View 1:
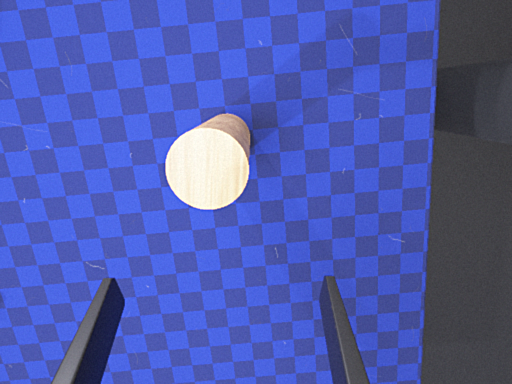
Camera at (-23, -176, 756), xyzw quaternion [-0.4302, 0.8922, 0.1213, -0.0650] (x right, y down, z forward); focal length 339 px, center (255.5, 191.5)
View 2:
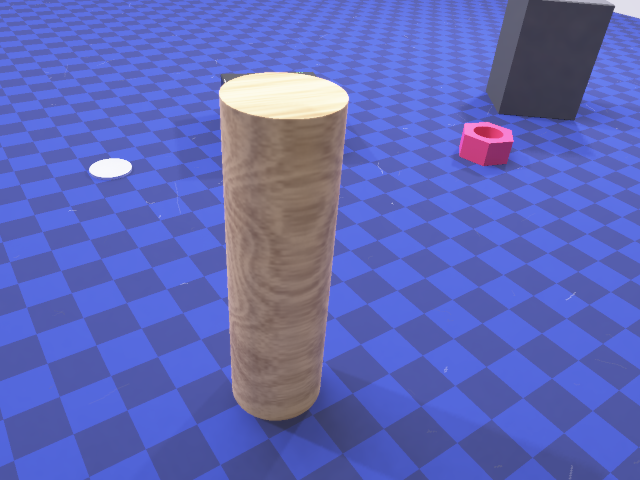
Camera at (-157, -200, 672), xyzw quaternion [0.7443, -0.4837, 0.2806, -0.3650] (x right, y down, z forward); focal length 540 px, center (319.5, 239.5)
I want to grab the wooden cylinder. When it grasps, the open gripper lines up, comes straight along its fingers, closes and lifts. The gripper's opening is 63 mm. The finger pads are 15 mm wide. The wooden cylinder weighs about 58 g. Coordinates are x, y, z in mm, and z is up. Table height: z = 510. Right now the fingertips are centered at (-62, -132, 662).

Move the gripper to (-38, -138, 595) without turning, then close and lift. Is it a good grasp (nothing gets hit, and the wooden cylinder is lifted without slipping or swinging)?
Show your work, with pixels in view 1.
Open fingertips: (144, 172) and (275, 171)
Their height above the table: 85 mm
Way in: clear.
The fingers overlap it by 29 mm from their tips.
Width at the pads: 32 mm
Once gripped, the pads press on it head-on.
Weight: about 58 g
Center of mass: (220, 148)
The pads can hold that.
Answer: Yes.

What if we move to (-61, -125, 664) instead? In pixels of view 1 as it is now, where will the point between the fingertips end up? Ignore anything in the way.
(202, 303)

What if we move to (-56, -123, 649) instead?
(193, 270)

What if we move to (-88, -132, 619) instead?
(266, 276)

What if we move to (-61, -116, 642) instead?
(191, 282)

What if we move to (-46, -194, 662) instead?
(355, 123)

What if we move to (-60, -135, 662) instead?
(224, 279)

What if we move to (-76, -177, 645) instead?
(349, 219)

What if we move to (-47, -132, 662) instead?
(189, 254)
